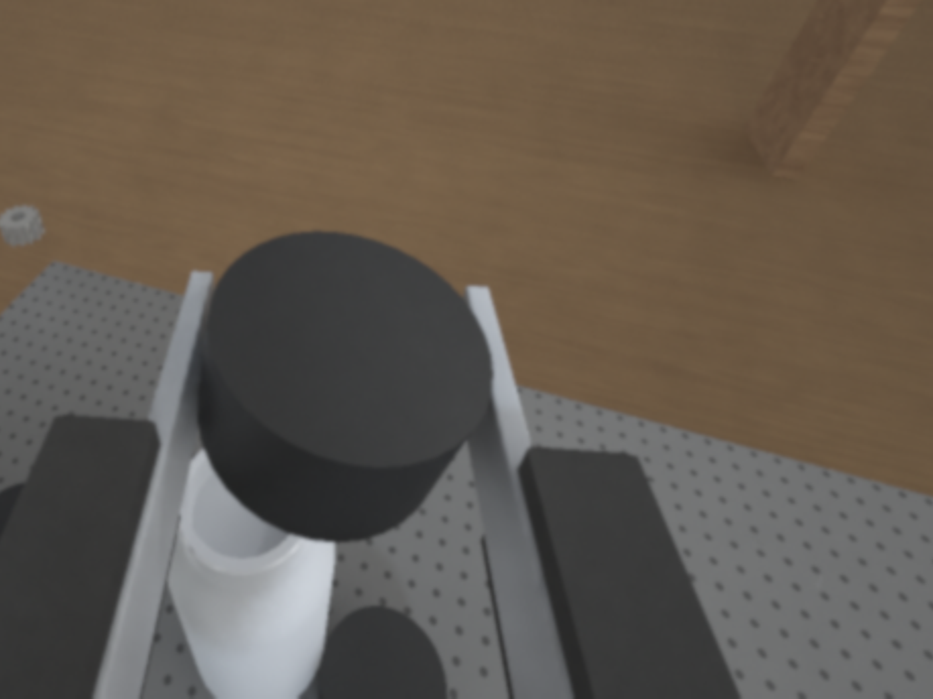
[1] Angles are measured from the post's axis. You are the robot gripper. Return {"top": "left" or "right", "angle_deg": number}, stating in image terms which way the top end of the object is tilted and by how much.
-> {"top": "right", "angle_deg": 10}
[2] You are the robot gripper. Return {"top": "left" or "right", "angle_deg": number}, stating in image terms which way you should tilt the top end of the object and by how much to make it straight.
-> {"top": "left", "angle_deg": 10}
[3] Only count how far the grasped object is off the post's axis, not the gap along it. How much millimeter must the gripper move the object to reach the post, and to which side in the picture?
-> 17.7 mm to the left
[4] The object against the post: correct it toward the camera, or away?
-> away
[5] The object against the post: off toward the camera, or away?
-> toward the camera
